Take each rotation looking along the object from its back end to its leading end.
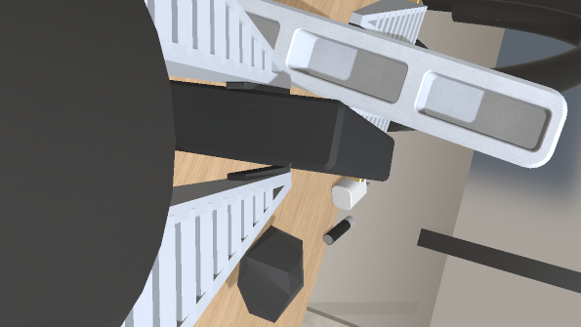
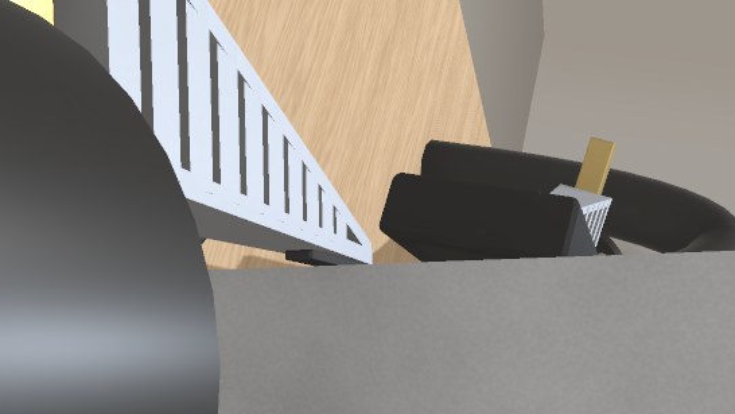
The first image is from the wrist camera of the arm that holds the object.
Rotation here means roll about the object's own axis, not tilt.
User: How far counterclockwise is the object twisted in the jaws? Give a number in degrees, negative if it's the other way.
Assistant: -7
